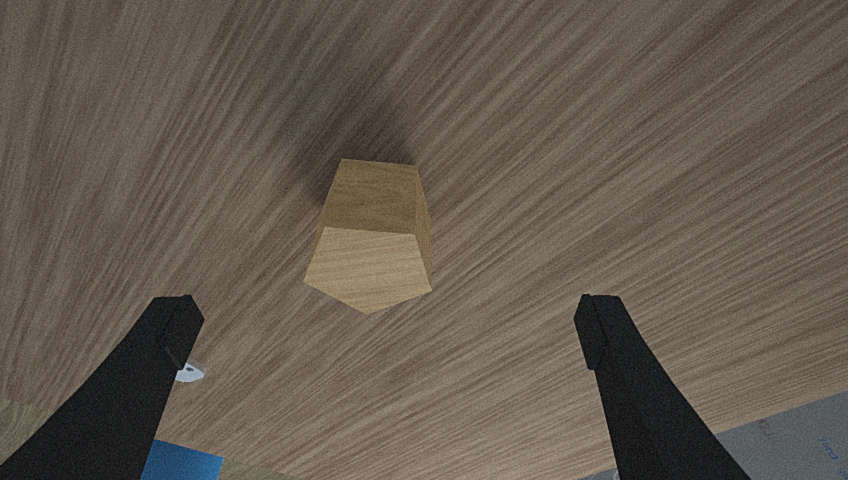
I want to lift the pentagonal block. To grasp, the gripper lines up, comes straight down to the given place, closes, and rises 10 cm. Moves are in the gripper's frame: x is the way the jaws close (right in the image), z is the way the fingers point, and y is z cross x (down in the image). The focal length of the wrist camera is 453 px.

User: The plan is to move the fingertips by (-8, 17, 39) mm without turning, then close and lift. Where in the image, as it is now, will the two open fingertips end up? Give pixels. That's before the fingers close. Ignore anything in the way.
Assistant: (235, 244) and (512, 243)

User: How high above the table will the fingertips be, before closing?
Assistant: 20 mm

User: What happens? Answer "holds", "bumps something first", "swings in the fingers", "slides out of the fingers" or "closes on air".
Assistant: holds
